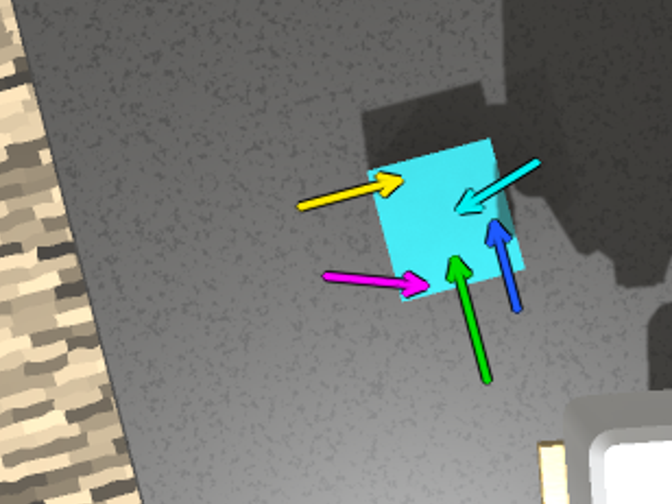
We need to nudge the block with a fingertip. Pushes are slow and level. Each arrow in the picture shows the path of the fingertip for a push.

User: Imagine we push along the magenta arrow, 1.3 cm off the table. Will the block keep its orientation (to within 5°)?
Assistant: No.

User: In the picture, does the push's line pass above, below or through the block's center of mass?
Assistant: Below it

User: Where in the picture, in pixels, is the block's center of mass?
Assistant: (444, 218)

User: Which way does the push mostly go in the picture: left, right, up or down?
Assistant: right
